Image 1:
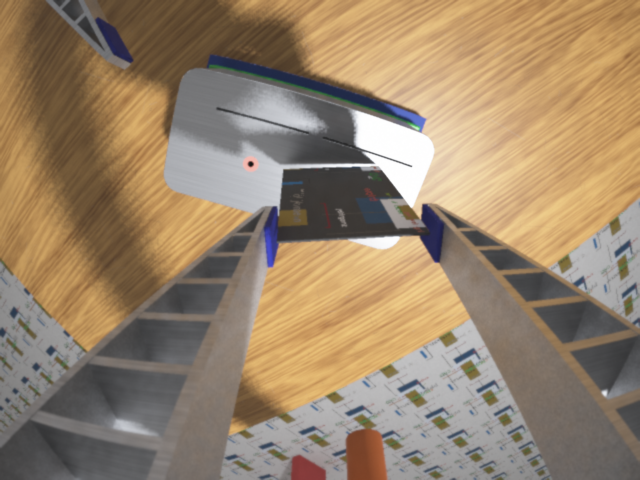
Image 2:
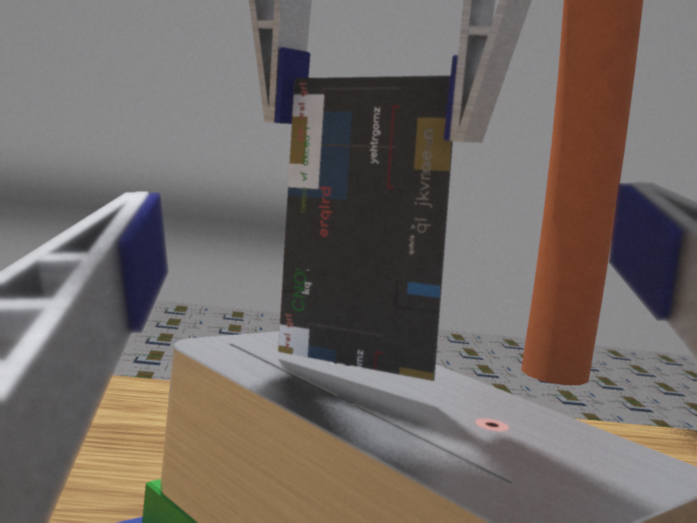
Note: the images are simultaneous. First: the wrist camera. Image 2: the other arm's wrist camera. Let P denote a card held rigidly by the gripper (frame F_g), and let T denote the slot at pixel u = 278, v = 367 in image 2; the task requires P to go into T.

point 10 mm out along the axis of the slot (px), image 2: [282, 335]
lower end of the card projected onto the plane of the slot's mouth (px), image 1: [331, 165]
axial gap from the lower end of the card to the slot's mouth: 4.4 mm
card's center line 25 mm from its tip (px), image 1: [336, 181]
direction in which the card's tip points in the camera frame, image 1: [-0.10, -0.45, 0.89]
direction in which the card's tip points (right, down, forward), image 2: [-0.07, 0.99, 0.08]
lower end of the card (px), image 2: [352, 365]
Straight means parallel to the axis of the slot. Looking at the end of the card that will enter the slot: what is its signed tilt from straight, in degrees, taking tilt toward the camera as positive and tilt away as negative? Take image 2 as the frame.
4.0°
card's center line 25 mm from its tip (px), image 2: [357, 283]
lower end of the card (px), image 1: [331, 167]
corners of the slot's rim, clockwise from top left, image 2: [230, 344], [233, 344], [334, 393], [331, 394]
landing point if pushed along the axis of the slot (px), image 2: [350, 379]
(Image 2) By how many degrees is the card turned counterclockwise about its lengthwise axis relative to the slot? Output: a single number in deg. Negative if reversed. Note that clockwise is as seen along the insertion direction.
18.3
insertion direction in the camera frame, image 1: [-0.01, -0.43, 0.90]
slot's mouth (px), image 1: [368, 151]
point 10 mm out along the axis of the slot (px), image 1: [370, 155]
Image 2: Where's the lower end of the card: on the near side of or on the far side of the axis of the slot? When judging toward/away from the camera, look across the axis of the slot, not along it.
near side
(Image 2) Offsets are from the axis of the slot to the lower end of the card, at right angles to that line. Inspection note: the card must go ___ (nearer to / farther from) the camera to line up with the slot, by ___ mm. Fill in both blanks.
Farther from, 4.1 mm
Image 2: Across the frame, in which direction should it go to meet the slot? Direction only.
left
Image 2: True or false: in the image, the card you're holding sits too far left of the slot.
False
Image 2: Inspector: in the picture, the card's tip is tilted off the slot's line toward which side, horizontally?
Right
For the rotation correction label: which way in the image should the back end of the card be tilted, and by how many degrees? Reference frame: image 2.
Right, 3.2°
